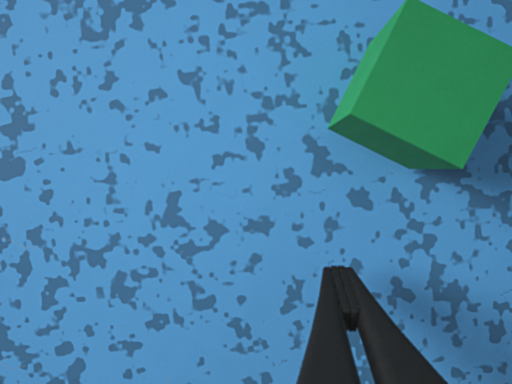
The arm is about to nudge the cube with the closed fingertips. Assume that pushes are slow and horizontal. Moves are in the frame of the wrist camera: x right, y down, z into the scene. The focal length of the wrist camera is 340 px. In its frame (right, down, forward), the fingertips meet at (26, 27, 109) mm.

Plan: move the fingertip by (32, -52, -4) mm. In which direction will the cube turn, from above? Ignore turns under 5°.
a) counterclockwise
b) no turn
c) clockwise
a

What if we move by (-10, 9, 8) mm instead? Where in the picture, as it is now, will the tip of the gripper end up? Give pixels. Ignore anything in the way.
(301, 295)
